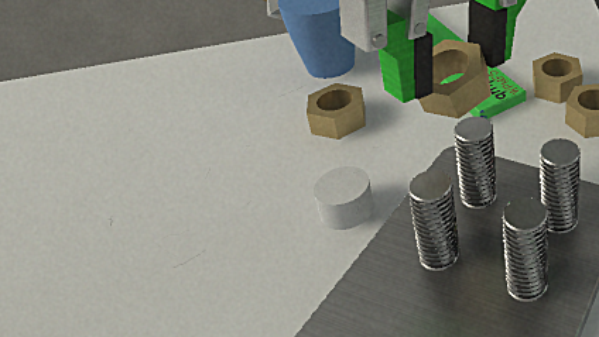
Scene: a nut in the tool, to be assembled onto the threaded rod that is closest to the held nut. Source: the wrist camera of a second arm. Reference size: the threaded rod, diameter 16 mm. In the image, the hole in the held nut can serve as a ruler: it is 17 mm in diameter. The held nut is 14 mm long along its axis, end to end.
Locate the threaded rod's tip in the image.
(473, 128)

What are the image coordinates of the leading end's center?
(457, 89)

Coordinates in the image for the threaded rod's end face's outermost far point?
(472, 116)

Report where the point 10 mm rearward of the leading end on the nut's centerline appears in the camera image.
(449, 72)

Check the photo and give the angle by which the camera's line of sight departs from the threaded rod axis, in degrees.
50.0

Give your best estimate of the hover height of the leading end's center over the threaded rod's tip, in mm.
19.5

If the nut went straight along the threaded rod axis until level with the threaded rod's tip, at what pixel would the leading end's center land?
(460, 128)

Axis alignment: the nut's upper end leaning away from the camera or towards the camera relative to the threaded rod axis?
Towards

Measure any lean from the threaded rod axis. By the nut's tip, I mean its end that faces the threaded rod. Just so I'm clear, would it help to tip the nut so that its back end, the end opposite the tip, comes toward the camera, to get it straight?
No

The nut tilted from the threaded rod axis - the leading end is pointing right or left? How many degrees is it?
12.2° right
